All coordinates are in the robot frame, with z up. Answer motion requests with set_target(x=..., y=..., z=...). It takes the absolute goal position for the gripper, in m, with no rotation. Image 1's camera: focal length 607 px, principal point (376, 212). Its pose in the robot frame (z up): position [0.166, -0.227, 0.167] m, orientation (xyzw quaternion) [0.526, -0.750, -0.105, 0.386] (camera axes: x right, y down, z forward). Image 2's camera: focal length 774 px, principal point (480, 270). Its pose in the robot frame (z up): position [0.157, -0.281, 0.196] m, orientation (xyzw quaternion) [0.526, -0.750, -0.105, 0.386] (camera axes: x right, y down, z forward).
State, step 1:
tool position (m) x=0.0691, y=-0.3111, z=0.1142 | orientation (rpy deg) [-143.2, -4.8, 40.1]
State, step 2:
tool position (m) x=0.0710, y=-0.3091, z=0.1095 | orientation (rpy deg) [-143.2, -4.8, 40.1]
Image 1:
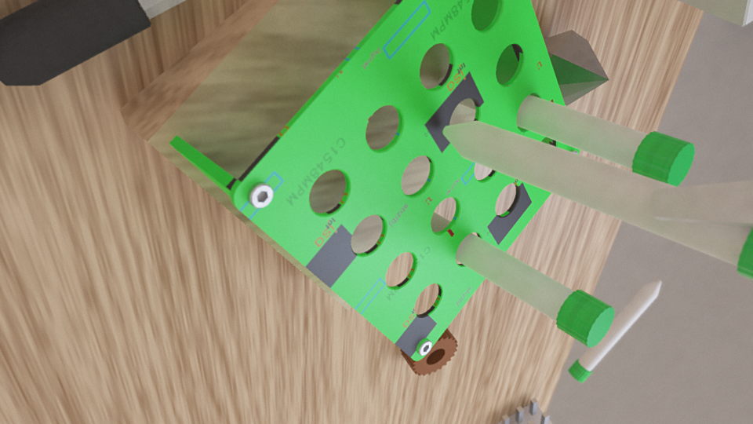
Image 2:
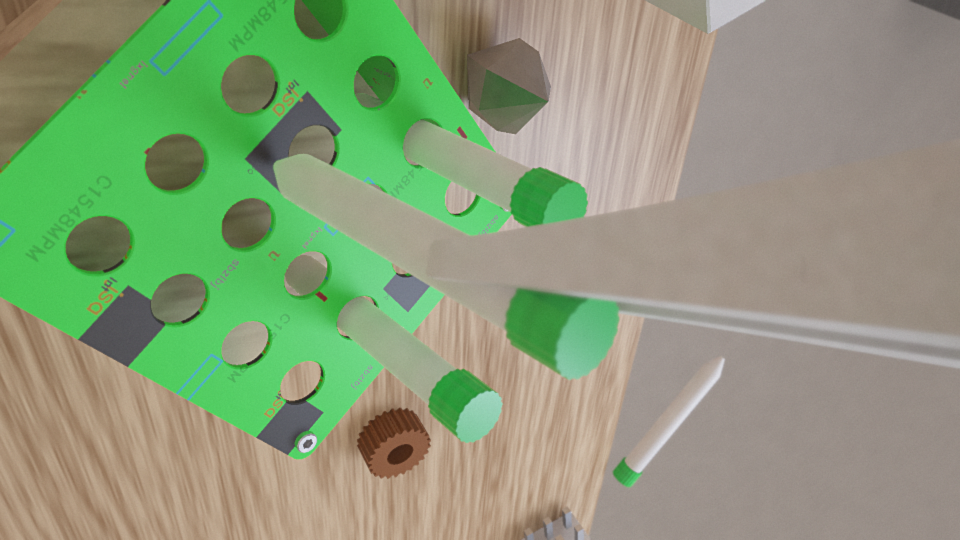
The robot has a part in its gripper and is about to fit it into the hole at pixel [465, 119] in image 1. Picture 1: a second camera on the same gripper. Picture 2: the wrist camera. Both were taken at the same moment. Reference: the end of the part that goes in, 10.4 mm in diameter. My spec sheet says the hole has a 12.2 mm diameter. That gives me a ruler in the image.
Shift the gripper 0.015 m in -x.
set_target(x=0.0560, y=-0.3091, z=0.1095)
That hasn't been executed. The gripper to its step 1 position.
set_target(x=0.0691, y=-0.3111, z=0.1142)
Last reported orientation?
[-143.2, -4.8, 40.1]
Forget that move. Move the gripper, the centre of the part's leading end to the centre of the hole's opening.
set_target(x=0.0684, y=-0.3178, z=0.1058)
